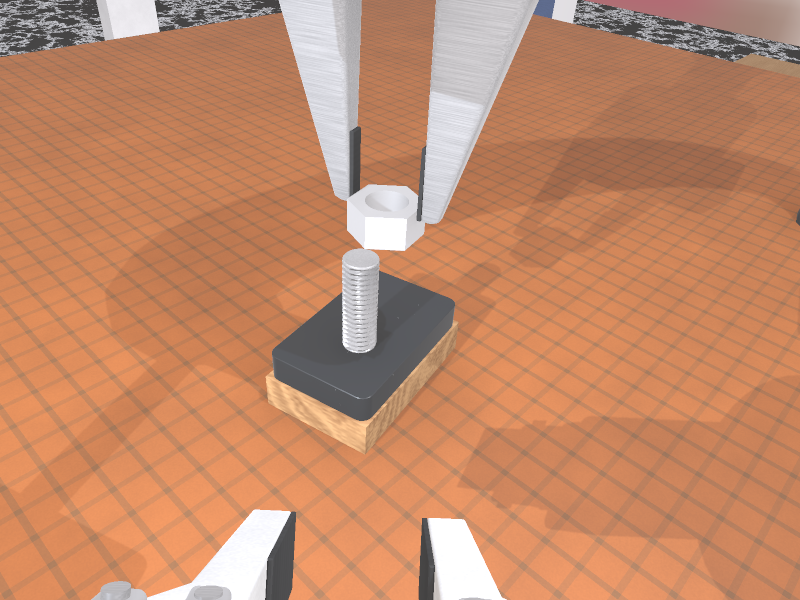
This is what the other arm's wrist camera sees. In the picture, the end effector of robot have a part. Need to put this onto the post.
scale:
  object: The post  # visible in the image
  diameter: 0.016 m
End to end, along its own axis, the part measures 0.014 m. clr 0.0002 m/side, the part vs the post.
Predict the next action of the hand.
Shift the part 9 mm left and 11 mm away from the camera. Then push it straight on.

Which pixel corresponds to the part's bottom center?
(385, 232)

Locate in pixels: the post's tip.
(360, 257)

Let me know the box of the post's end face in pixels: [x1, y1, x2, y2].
[343, 248, 378, 267]

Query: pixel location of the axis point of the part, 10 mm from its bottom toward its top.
(386, 209)

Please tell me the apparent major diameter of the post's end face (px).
35 px

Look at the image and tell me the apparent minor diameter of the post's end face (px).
19 px

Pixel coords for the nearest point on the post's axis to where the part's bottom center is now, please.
(361, 218)

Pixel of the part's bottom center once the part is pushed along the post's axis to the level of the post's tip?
(383, 273)
